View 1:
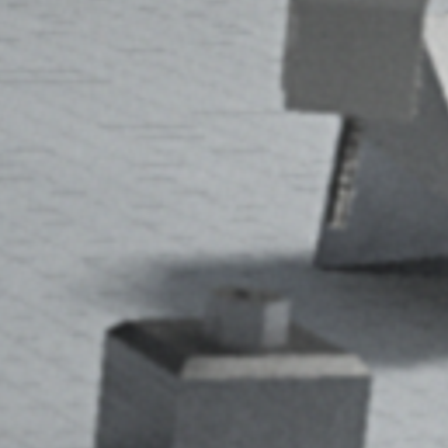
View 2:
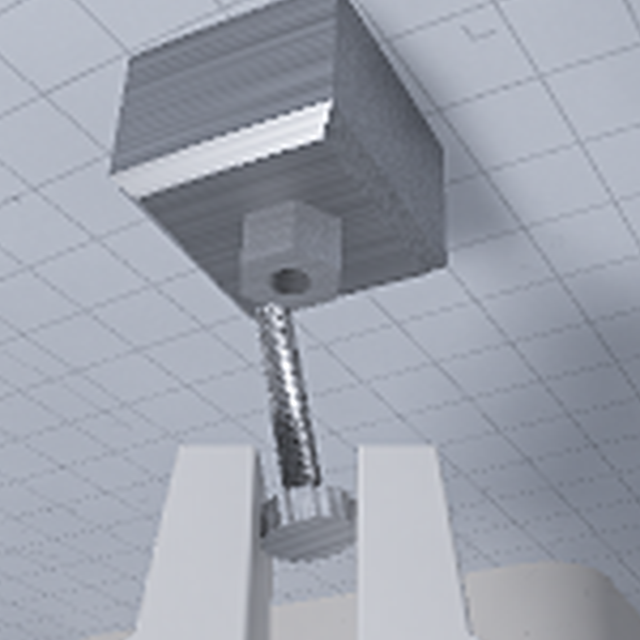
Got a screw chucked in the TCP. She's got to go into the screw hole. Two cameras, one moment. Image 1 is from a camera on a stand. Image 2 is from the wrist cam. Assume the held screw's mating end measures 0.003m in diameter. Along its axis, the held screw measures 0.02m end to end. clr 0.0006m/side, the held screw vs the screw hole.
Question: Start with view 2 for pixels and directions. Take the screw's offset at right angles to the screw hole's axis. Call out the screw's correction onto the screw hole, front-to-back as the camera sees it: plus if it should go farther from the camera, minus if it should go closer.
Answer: +9.4 mm

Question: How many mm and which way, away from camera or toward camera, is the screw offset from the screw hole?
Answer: 9.4 mm toward the camera.

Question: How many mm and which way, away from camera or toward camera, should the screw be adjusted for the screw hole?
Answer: 9.4 mm away from the camera.

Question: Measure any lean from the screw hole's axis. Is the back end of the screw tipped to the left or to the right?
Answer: right

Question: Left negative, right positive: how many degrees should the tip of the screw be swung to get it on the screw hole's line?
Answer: 9.9°

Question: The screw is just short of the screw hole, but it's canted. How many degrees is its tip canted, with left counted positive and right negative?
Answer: +9.9°

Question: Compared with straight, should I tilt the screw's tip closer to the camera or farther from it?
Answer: Closer to the camera.

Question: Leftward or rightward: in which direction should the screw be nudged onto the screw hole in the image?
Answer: Rightward

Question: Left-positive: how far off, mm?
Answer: 1.2 mm

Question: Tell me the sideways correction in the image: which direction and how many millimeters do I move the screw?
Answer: Right, 1.2 mm
